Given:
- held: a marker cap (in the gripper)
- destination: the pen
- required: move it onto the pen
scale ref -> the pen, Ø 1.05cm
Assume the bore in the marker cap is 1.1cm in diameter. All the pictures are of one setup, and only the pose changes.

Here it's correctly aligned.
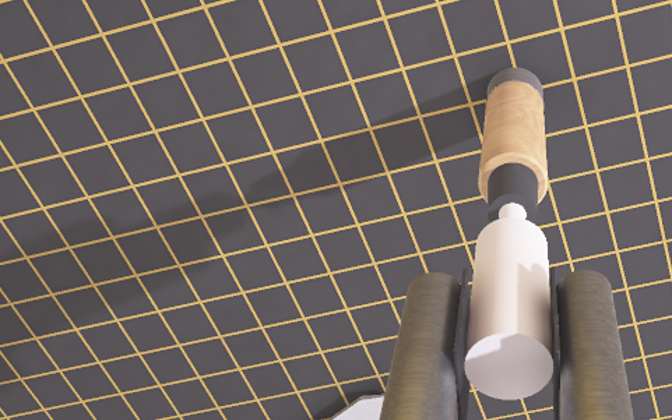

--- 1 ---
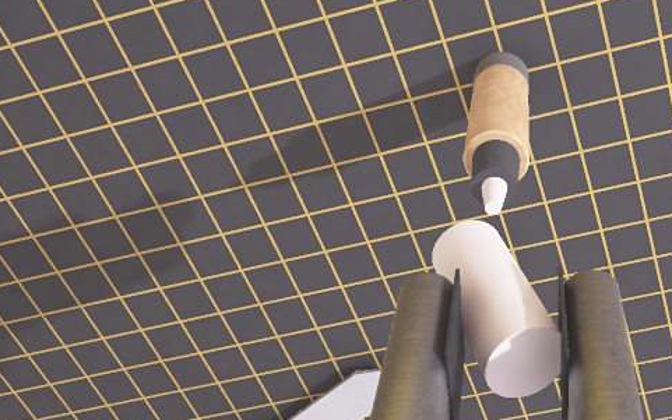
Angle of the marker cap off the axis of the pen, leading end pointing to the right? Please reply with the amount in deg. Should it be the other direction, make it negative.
-21
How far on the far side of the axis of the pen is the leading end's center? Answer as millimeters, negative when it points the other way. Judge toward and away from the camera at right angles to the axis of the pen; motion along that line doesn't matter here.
0.6
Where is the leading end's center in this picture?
(466, 250)
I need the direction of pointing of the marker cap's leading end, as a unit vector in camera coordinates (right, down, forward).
[-0.36, -0.42, 0.83]

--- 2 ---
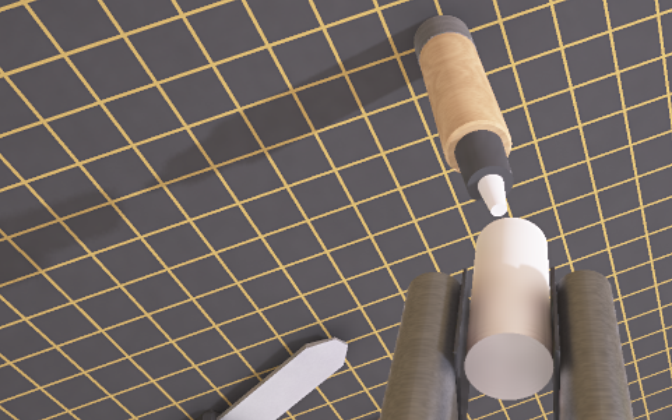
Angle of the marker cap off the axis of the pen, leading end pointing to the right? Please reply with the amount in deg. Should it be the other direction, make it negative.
11
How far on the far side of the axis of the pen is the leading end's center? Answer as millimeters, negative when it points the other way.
0.1
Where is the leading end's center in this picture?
(511, 246)
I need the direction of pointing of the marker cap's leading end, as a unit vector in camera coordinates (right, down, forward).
[0.00, -0.45, 0.89]

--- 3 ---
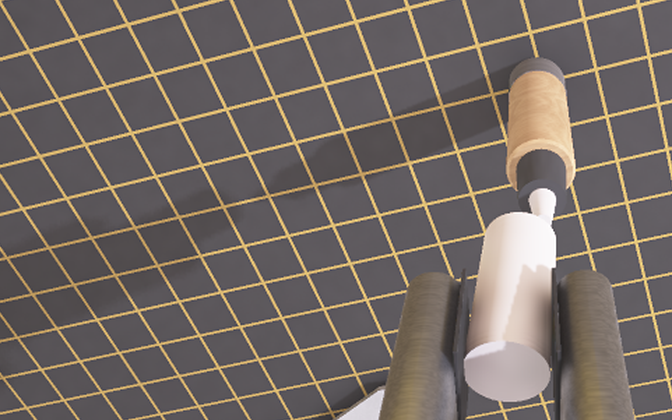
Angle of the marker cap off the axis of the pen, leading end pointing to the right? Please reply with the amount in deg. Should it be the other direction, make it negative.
4
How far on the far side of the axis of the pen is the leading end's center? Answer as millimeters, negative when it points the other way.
0.2
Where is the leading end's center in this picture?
(520, 239)
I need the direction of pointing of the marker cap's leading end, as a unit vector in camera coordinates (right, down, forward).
[0.07, -0.53, 0.85]

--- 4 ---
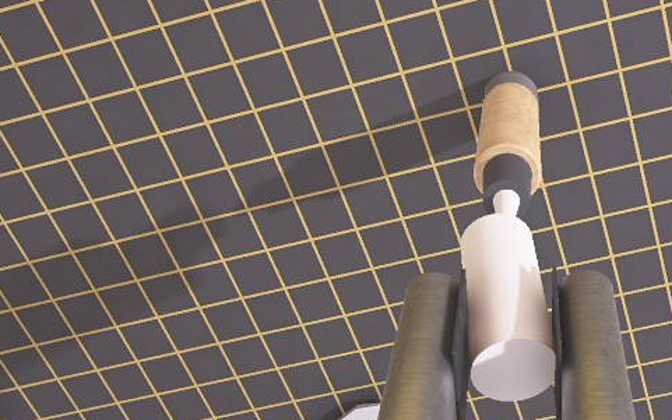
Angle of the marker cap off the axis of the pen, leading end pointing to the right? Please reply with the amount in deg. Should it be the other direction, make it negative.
-7
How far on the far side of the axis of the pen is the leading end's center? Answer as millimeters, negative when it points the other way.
0.0
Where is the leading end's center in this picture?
(496, 241)
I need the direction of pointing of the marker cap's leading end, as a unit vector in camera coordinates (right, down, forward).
[-0.12, -0.51, 0.85]

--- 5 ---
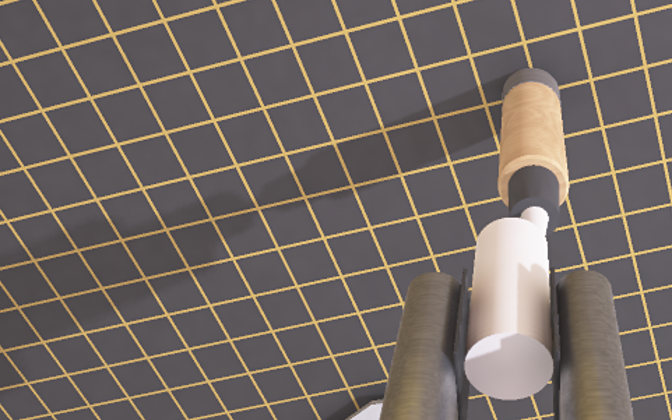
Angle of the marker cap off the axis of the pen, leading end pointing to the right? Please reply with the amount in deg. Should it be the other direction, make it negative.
0
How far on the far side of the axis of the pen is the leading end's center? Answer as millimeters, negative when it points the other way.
0.9
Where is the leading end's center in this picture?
(511, 246)
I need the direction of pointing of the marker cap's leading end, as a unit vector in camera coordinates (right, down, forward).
[0.00, -0.45, 0.89]

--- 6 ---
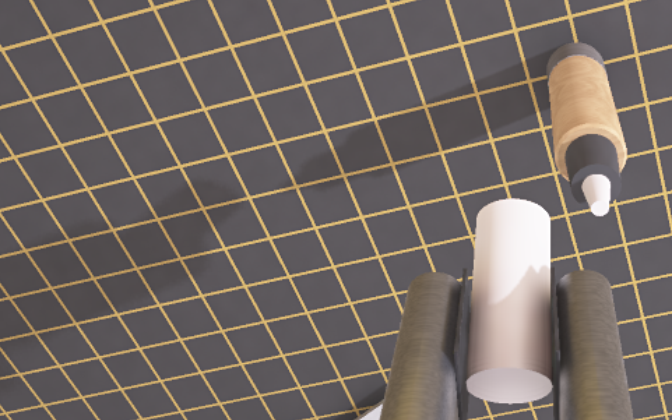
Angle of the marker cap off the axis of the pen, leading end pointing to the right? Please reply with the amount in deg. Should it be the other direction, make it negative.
3
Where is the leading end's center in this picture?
(513, 219)
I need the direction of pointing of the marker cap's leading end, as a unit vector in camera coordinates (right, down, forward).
[0.01, -0.75, 0.66]

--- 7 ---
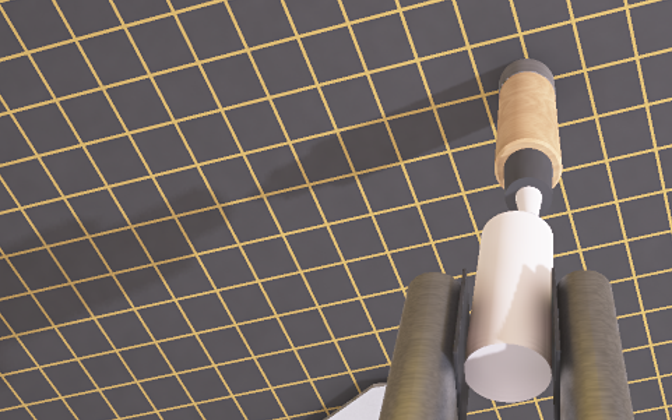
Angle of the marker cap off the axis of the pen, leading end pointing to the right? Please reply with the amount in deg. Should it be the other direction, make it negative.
2
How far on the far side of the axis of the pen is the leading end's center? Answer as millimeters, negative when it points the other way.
-1.3
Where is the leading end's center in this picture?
(517, 238)
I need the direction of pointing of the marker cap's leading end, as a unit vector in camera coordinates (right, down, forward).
[0.04, -0.55, 0.83]
